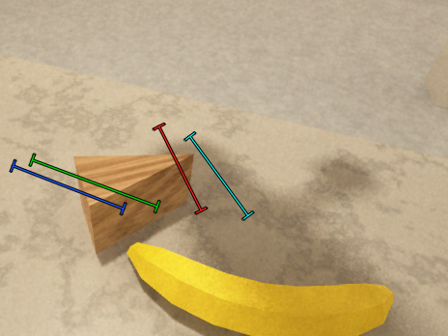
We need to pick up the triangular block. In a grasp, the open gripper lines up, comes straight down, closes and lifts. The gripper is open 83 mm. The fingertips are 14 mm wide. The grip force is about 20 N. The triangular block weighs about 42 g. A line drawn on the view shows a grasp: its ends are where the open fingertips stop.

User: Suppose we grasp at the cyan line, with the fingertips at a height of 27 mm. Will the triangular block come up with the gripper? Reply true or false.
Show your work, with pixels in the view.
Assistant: Open fingertips: [189, 136] and [247, 215]
Way in: clear.
Between the pads: nothing. They close 10 mm to the side of it.
Answer: false
